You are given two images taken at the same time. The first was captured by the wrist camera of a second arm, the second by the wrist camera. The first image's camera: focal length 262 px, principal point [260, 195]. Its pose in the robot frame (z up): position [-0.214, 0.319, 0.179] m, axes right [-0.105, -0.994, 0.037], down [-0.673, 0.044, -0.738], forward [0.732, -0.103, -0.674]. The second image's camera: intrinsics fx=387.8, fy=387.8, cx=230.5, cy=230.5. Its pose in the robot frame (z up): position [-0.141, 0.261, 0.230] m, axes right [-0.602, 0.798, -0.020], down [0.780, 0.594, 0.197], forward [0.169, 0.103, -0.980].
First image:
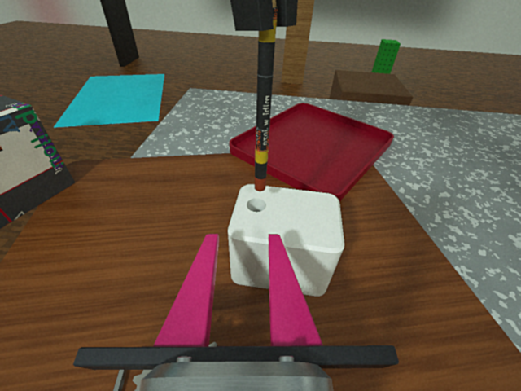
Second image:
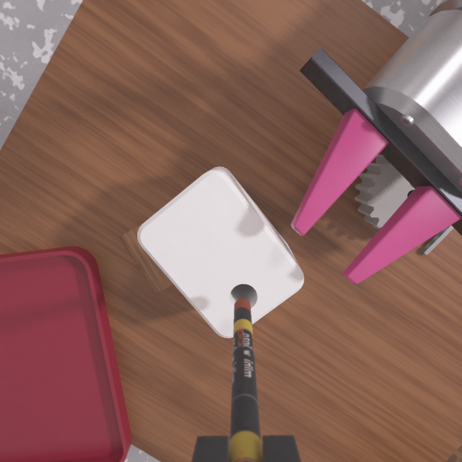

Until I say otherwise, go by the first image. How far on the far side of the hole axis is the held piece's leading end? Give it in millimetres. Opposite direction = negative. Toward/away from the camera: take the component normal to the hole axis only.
-0.9
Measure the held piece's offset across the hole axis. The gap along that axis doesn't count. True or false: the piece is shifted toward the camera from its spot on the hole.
True
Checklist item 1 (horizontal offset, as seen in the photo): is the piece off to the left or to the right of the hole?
Right
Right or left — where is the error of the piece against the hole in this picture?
Right
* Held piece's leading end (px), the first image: [259, 189]
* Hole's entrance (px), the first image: [256, 204]
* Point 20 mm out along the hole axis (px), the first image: [257, 182]
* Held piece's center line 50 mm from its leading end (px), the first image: [263, 114]
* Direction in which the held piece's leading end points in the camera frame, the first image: [-0.04, 0.74, 0.67]
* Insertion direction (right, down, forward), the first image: [-0.04, 0.74, 0.67]
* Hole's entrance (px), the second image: [243, 297]
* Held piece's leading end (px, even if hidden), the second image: [242, 305]
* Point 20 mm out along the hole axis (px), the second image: [244, 314]
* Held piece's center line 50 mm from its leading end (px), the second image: [243, 367]
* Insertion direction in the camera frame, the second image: [0.02, -0.20, 0.98]
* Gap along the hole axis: 15.2 mm
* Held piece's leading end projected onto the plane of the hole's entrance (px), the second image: [242, 293]
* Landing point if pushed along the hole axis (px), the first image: [259, 206]
